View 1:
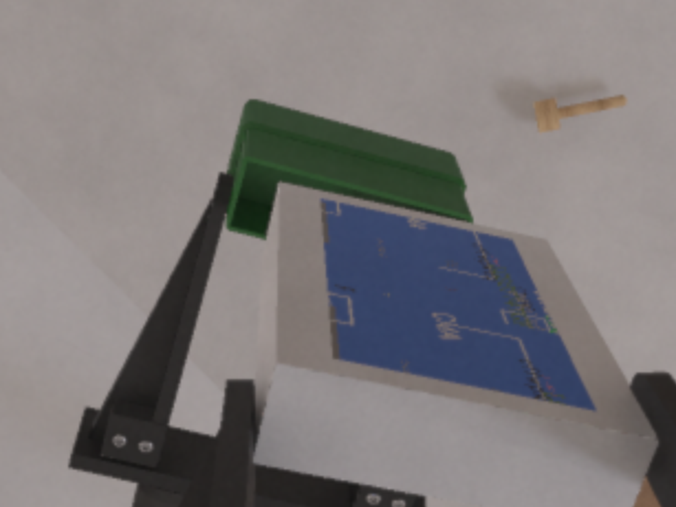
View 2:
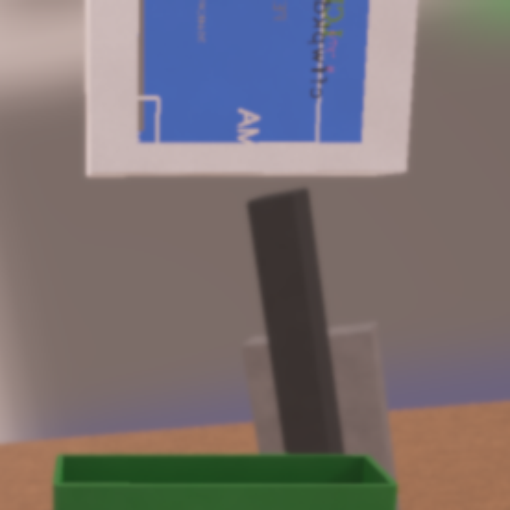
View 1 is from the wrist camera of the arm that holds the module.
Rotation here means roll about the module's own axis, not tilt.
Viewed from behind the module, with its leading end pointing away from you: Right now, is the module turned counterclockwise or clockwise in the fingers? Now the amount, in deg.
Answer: Clockwise, 14°
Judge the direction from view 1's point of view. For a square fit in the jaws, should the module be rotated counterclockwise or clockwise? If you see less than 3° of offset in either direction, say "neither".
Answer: Counterclockwise
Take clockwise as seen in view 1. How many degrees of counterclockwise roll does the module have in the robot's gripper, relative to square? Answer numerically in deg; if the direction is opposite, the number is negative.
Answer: -14
